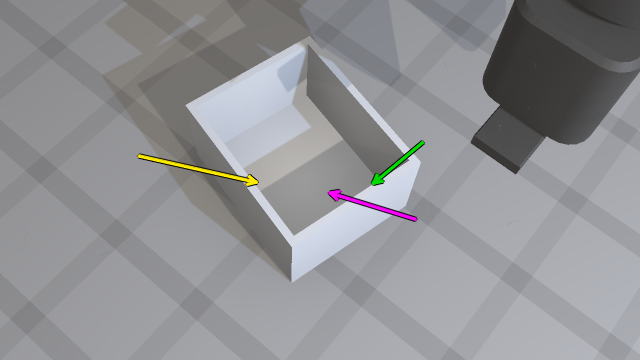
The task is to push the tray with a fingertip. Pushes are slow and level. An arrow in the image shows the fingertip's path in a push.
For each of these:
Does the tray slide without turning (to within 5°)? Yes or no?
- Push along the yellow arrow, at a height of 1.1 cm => Yes
